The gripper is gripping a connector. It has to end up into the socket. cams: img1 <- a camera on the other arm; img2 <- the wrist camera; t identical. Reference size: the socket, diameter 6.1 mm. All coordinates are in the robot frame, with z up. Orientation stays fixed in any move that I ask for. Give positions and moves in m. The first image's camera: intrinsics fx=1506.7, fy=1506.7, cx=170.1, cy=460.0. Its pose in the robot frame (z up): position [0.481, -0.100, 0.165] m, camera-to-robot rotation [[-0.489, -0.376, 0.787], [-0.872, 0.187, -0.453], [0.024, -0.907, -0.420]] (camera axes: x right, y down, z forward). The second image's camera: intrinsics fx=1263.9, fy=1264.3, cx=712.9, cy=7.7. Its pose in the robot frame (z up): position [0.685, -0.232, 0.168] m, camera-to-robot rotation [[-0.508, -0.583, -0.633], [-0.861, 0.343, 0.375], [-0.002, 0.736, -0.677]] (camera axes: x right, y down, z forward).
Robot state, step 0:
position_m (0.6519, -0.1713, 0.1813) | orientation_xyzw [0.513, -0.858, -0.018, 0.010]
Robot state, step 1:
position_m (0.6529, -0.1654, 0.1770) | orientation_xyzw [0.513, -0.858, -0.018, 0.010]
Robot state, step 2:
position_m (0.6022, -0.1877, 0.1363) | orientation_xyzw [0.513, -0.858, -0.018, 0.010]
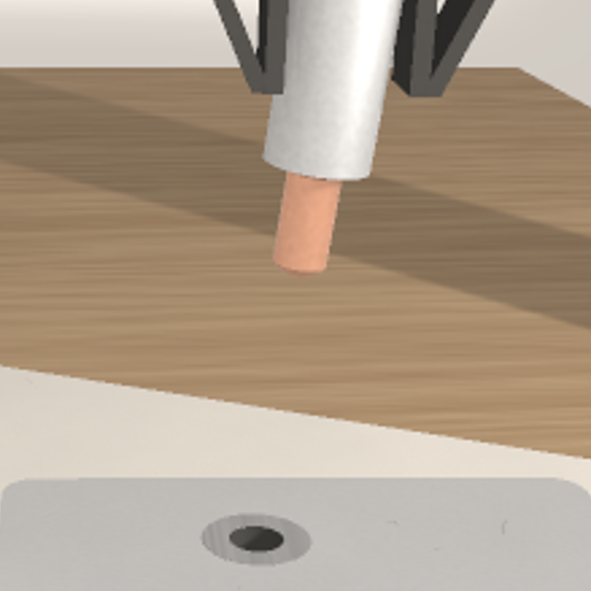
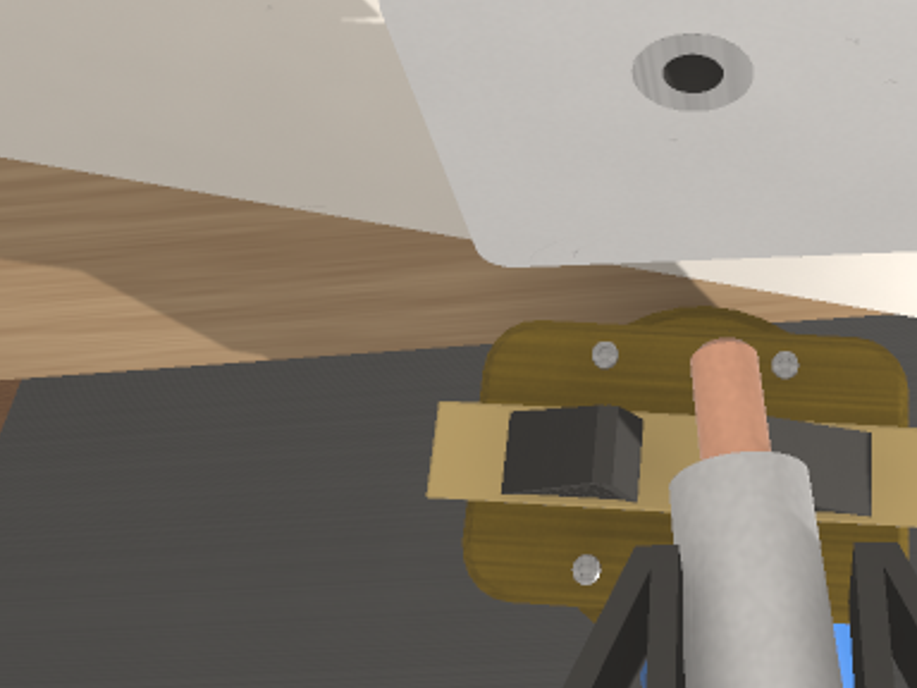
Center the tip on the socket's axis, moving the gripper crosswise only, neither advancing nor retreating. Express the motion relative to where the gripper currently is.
(0.0003, 0.0031, 0.0000)

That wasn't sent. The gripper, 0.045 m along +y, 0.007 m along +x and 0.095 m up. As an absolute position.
(0.6092, -0.1427, 0.2313)

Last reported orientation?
[0.513, -0.858, -0.018, 0.010]
